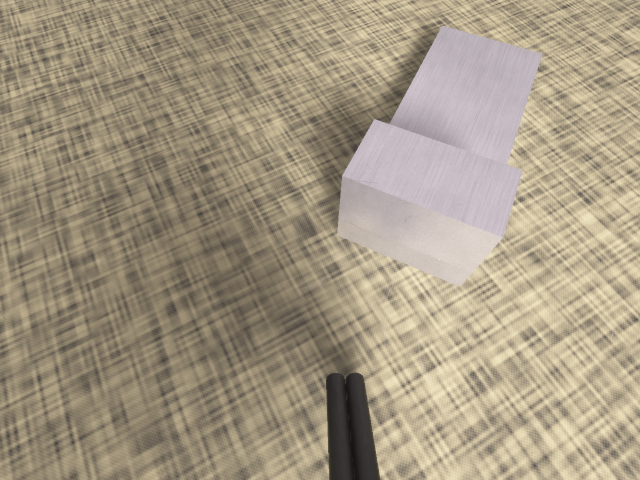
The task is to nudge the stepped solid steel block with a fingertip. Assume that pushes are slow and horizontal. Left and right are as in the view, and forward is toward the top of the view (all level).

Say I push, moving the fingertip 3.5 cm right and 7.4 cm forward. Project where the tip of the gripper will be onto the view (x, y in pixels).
(415, 213)

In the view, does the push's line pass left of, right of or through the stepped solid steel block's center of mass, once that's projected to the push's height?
Through it

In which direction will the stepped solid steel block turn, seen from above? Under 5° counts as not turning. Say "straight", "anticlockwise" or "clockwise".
straight

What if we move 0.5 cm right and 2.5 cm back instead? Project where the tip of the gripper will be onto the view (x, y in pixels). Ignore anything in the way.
(361, 456)
